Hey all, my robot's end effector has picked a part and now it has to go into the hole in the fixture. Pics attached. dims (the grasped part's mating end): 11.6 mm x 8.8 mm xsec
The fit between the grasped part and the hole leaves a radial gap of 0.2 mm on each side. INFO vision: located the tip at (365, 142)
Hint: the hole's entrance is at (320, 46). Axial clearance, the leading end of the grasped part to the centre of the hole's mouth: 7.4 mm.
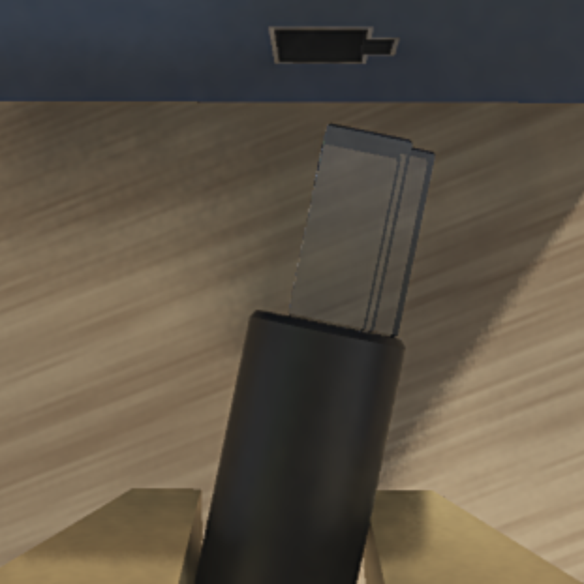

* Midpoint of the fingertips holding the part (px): (282, 514)
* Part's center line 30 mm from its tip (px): (289, 506)
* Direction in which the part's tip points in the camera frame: [0.20, -0.98, 0.01]
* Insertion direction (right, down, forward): [0.01, -1.00, 0.00]
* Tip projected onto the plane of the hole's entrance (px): (365, 50)
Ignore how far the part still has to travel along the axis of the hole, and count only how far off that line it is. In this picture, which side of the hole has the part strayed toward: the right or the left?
It has strayed toward the right.
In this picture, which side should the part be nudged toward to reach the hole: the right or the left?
It should be nudged toward the left.
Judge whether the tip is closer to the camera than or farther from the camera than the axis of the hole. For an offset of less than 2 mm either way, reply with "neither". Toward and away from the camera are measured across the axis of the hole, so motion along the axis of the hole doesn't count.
neither
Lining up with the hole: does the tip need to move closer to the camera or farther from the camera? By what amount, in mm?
Closer, 1.5 mm
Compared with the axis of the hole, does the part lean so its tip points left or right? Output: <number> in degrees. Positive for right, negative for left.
11
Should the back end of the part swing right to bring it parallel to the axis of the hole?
Yes
